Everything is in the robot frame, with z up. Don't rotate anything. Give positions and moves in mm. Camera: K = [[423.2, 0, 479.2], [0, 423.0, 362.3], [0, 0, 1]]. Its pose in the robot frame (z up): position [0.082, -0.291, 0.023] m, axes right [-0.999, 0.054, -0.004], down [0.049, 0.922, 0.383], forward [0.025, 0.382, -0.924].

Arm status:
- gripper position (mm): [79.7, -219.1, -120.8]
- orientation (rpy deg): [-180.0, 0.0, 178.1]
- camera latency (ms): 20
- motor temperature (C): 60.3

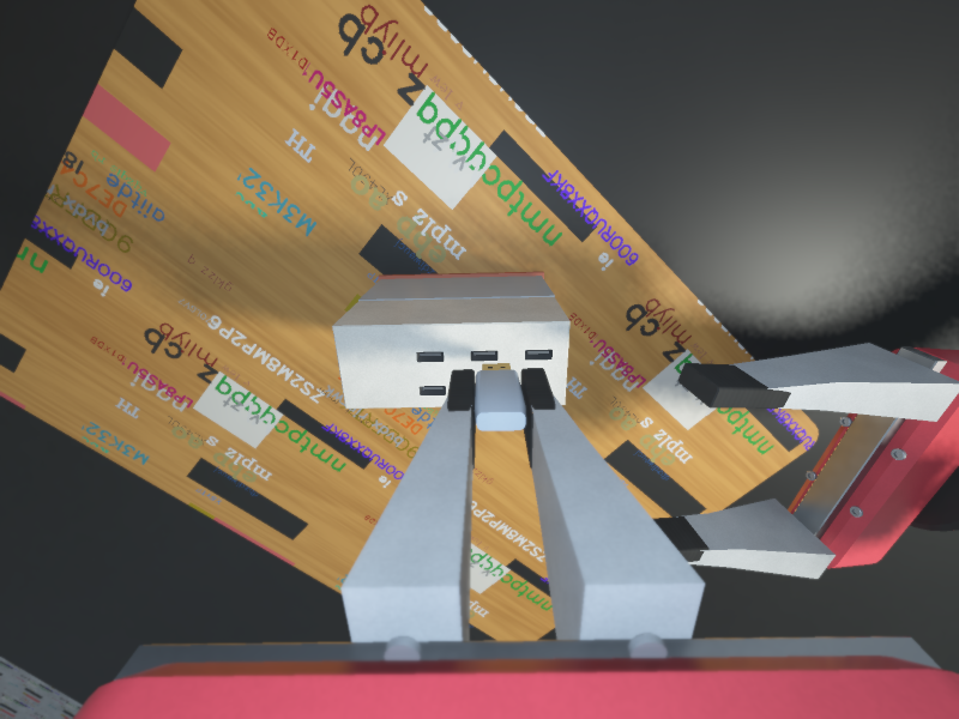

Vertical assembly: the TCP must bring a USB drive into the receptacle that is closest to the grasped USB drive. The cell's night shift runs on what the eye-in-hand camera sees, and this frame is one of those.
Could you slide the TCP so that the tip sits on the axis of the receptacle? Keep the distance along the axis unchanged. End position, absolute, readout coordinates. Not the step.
[84.6, -220.9, -120.8]
